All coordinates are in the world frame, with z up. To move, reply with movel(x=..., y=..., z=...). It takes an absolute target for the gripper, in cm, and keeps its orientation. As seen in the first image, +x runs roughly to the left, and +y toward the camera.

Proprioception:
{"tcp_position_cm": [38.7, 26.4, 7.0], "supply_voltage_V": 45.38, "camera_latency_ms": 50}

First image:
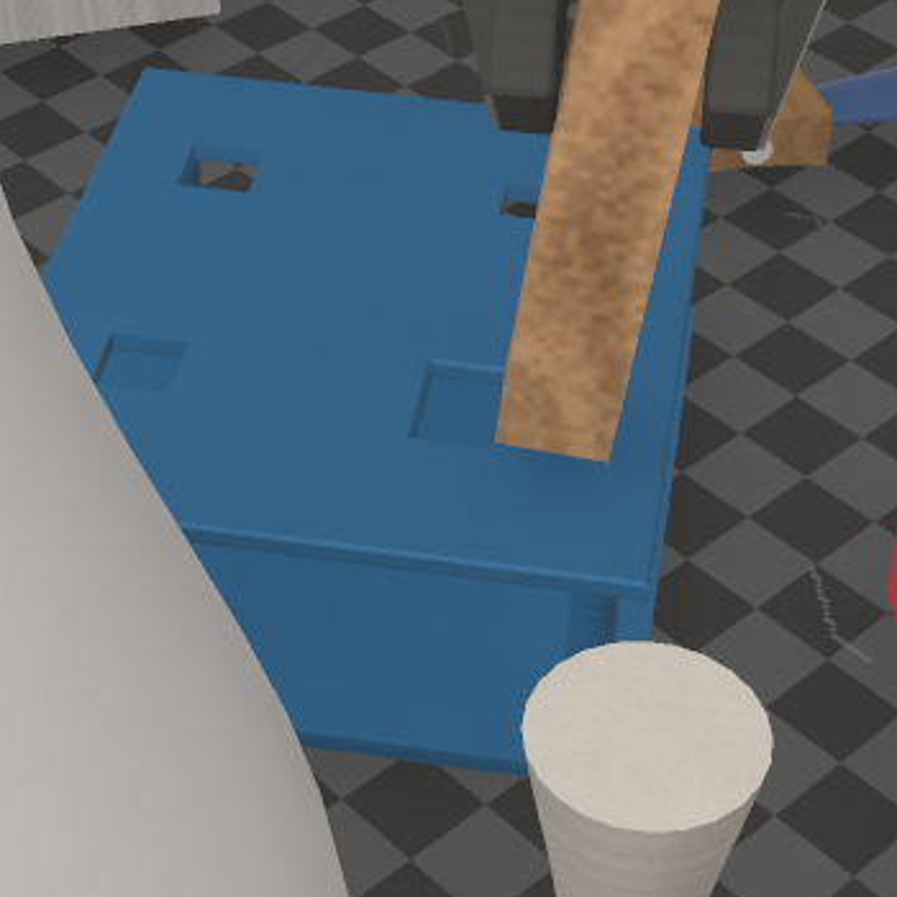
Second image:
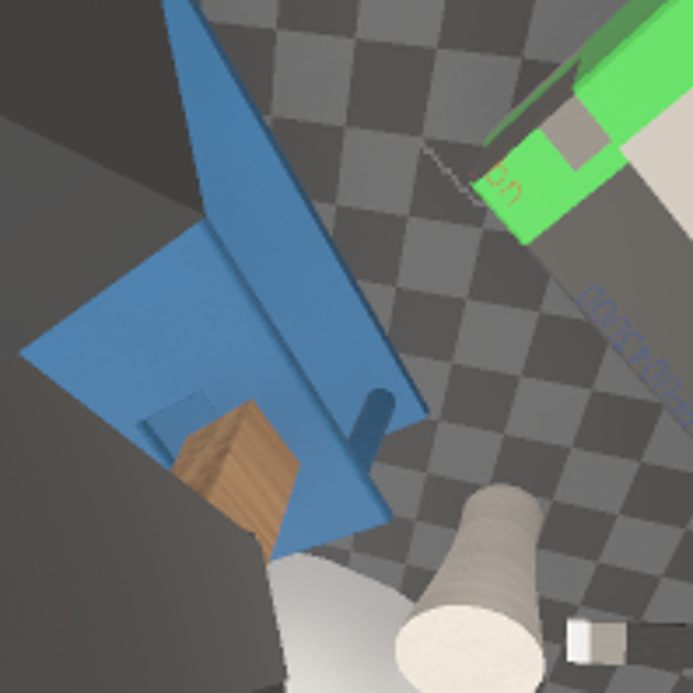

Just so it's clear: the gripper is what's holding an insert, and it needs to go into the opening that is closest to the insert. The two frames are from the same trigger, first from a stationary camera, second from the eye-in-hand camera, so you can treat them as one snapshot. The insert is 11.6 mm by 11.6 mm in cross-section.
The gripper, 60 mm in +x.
movel(x=44.7, y=26.4, z=7.0)

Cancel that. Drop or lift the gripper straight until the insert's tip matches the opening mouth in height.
movel(x=38.7, y=26.4, z=6.8)
